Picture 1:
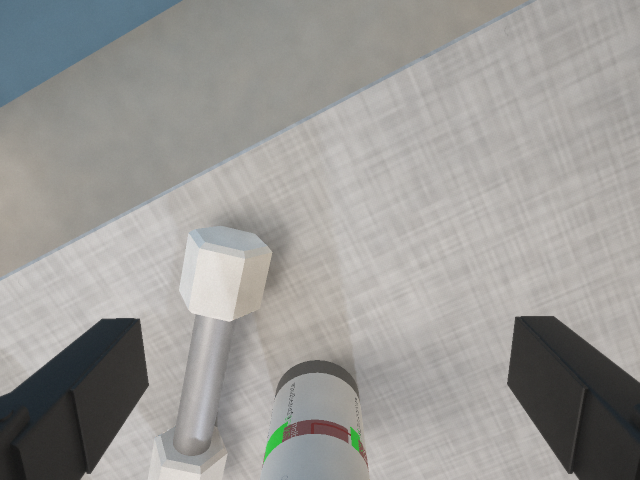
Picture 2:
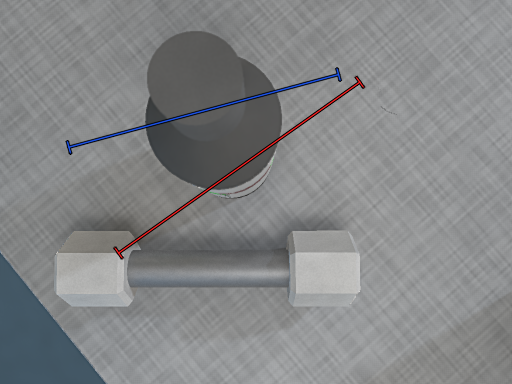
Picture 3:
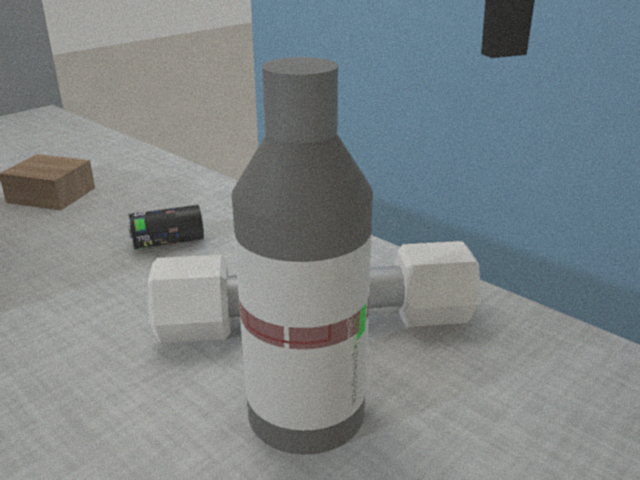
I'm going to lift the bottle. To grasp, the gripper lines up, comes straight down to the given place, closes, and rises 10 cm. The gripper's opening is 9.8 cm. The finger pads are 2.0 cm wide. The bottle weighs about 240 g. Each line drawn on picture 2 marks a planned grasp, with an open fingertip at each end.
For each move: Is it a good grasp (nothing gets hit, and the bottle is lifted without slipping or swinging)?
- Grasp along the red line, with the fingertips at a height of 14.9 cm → No.
